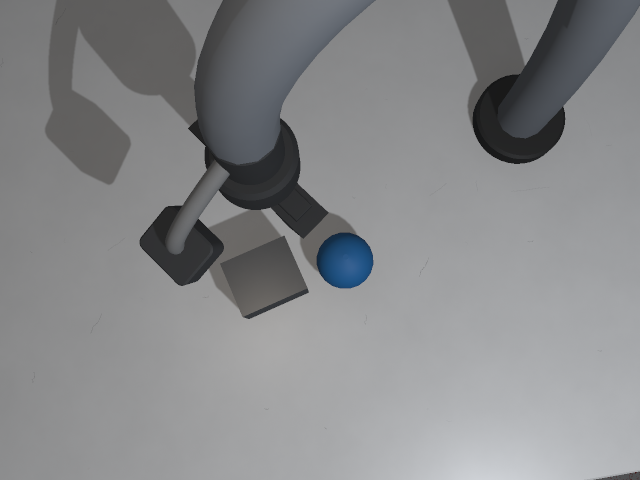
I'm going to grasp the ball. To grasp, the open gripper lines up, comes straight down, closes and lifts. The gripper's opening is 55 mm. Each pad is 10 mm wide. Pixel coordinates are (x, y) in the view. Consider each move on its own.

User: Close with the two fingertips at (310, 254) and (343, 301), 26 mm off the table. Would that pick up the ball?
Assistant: No.

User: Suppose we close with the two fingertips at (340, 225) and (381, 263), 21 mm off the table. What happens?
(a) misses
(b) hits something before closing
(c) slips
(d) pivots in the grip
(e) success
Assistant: c
